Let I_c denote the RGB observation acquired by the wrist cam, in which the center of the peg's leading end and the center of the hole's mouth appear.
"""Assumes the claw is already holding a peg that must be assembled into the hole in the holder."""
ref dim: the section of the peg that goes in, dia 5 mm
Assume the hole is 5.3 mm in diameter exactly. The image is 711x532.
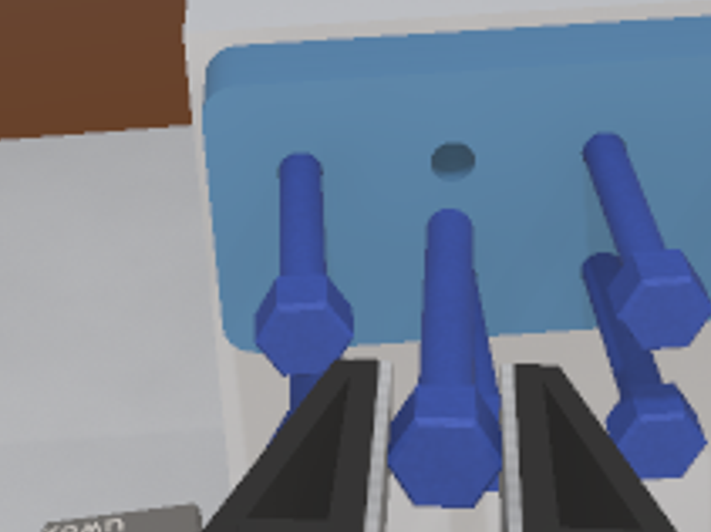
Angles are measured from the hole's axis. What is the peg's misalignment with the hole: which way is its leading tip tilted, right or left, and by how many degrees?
Right, 5.2 degrees

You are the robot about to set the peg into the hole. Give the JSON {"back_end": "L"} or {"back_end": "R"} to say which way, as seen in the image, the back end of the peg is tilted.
{"back_end": "L"}

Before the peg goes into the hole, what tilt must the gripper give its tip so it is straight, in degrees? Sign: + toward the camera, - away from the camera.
+6.6°

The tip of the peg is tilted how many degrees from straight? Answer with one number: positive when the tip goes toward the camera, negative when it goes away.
-6.6°

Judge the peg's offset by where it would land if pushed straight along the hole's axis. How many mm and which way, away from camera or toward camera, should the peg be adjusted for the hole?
2.5 mm away from the camera.

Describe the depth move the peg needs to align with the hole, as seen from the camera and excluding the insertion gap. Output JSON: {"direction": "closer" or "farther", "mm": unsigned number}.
{"direction": "farther", "mm": 2.5}

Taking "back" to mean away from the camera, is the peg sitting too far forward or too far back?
too far forward

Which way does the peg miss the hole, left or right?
left

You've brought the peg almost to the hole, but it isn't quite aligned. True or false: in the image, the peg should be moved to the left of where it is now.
False
